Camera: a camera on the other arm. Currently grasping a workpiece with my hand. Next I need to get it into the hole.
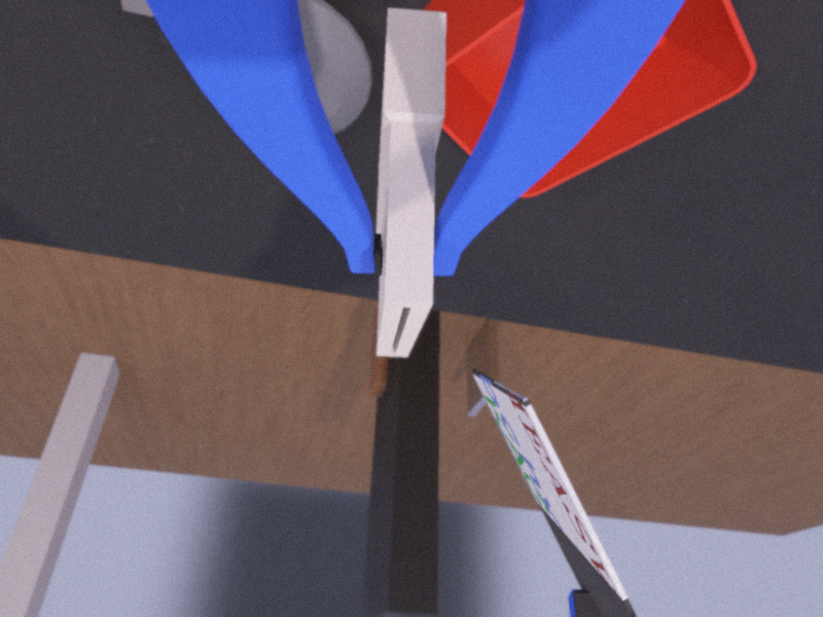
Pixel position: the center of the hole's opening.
(398, 335)

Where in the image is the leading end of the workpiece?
(492, 380)

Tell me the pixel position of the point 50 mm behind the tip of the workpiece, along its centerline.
(594, 582)

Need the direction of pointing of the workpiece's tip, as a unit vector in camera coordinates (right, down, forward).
[-0.45, -0.89, -0.03]

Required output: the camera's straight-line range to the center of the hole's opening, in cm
13.5 cm

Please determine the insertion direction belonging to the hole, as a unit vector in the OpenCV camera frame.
[0.03, -0.97, 0.23]

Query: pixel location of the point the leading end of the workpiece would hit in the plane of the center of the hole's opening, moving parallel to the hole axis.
(492, 335)

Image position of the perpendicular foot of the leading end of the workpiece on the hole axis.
(397, 379)

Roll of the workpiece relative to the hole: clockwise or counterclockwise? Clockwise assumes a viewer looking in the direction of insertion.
Counterclockwise

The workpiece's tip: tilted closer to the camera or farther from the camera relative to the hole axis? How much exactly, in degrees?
Closer, 17 deg

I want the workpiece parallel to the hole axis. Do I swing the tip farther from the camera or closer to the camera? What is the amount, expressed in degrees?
Farther, 17 deg

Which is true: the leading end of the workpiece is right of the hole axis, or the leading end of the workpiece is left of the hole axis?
Right

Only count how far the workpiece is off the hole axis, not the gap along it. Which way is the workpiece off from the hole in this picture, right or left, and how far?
Right, 21.1 mm

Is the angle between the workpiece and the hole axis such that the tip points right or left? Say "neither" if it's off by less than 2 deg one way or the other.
Left
